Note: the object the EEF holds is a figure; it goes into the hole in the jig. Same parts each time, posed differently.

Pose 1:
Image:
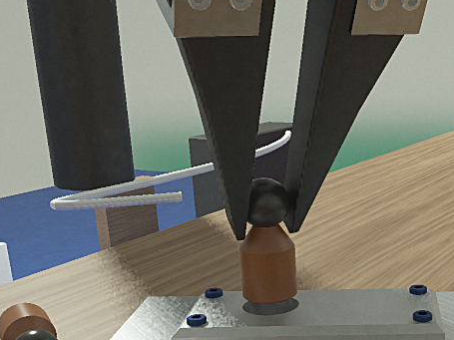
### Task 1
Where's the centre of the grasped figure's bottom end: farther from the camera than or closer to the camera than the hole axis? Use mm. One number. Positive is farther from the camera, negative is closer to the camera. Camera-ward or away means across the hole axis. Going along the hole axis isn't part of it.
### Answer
0
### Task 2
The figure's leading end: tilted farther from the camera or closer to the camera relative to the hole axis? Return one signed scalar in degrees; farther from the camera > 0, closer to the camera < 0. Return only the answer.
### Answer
0.0
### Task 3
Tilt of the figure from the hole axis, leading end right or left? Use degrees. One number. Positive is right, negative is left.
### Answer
0.0
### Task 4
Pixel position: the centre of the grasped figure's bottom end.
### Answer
(270, 294)

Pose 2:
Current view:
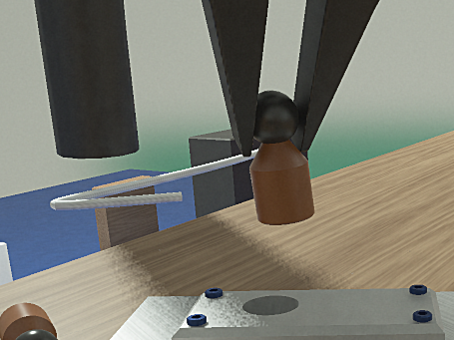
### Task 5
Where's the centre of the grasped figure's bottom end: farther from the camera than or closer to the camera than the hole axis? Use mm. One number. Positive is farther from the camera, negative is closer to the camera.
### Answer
-5
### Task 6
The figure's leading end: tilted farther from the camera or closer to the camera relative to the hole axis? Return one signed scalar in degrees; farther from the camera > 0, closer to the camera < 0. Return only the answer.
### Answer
2.1
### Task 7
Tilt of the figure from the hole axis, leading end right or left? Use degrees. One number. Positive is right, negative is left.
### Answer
4.9
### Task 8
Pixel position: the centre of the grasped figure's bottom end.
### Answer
(286, 217)

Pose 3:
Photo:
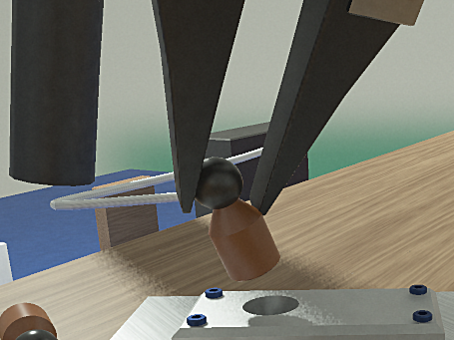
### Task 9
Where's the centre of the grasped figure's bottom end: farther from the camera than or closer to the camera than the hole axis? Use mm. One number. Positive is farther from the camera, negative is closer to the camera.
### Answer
1
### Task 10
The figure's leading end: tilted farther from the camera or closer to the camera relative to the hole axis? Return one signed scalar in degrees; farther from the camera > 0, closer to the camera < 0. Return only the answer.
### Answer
7.7
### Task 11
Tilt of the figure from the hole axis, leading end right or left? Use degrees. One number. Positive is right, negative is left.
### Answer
18.8
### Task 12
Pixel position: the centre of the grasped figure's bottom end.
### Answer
(255, 267)

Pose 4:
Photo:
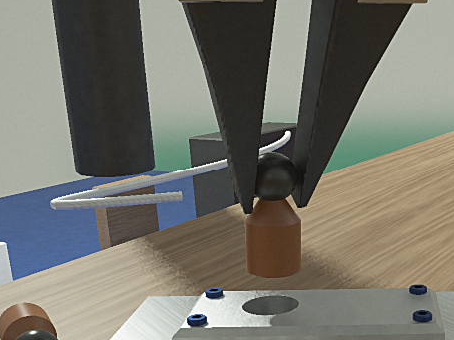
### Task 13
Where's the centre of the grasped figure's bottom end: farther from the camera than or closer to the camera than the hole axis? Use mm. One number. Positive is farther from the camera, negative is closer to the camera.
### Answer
1
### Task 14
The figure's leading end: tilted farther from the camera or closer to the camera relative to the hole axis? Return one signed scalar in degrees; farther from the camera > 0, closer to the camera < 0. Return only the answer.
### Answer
-0.9
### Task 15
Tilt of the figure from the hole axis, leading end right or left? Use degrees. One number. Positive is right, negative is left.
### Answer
-2.4
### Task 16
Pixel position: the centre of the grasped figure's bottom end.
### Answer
(274, 270)

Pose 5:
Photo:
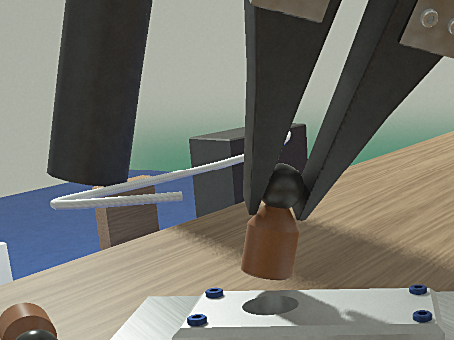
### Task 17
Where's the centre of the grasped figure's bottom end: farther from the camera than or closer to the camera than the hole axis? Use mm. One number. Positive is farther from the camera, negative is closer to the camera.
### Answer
13
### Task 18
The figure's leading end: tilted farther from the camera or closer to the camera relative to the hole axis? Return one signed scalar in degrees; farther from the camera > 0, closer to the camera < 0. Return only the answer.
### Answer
-4.6
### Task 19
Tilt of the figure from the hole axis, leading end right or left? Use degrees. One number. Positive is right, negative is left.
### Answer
-12.6
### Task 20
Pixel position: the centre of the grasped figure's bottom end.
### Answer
(266, 273)
